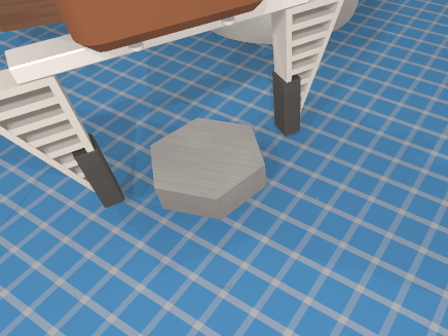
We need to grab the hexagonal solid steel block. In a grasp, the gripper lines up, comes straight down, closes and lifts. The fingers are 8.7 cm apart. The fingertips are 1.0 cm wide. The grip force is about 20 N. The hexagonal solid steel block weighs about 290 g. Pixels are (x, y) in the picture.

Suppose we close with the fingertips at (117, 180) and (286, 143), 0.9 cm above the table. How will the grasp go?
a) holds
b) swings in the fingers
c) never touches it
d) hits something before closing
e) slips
a
